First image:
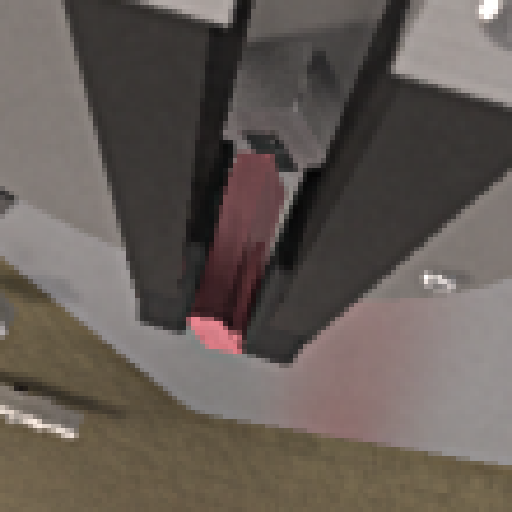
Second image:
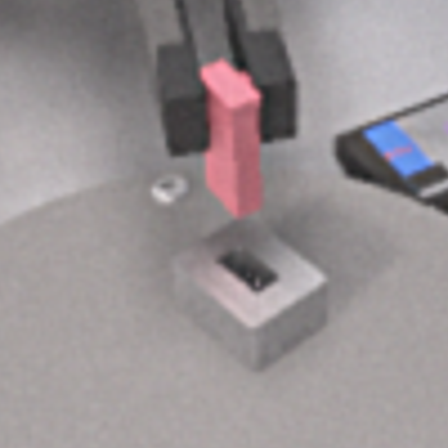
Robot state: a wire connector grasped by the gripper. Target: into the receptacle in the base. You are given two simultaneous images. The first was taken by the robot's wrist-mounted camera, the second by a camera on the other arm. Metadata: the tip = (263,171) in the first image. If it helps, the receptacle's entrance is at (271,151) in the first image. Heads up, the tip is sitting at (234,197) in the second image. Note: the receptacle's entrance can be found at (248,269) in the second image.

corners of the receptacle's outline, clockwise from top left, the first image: (240,131), (275,131), (300,171), (267,170)
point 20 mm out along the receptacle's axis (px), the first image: (235,270)
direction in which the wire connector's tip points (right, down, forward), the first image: [0.29, -0.92, 0.25]
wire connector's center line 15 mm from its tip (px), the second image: (230,131)
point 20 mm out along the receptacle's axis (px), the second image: (242,182)
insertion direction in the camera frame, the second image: [0.00, 0.82, 0.57]
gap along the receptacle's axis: 8.2 mm
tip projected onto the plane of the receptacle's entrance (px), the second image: (237,232)
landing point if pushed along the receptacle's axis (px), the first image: (278,120)

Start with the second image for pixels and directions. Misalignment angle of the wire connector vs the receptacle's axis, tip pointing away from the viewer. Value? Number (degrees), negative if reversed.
0

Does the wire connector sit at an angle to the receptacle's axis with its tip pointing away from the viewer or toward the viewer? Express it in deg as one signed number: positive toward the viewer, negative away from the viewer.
0

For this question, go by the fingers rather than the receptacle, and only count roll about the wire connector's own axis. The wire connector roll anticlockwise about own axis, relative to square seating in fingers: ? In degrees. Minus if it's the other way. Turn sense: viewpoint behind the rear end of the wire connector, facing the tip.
+21

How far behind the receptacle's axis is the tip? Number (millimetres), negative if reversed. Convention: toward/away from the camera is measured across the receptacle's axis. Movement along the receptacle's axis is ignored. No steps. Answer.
+9.3

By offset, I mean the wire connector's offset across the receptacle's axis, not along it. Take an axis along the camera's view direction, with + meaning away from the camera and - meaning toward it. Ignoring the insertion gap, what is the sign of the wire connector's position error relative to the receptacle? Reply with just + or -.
+
